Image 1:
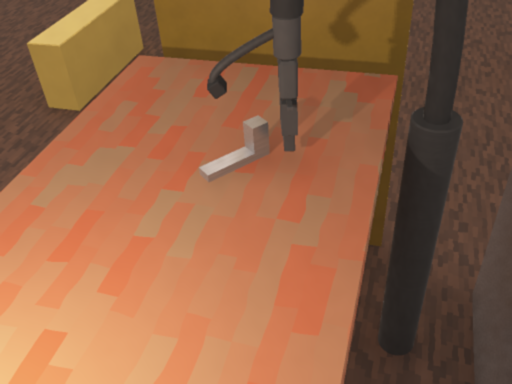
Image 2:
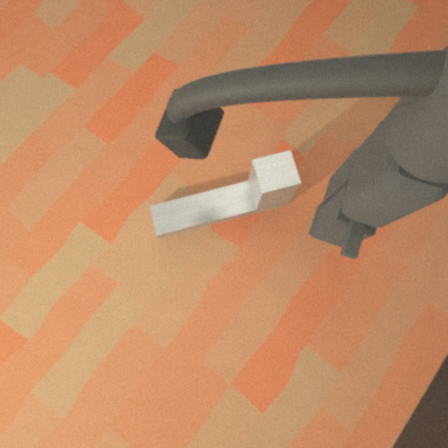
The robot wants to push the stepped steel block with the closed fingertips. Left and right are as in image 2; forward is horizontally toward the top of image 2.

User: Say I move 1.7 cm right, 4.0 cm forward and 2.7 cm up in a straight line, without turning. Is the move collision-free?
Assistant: Yes.
